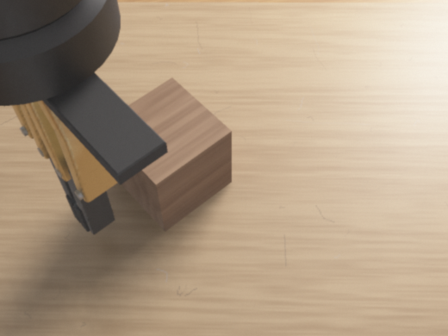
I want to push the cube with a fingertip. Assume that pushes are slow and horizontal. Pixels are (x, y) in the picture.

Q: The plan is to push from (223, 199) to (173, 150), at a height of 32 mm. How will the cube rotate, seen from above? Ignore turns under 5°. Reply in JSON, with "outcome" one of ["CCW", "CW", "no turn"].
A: {"outcome": "no turn"}
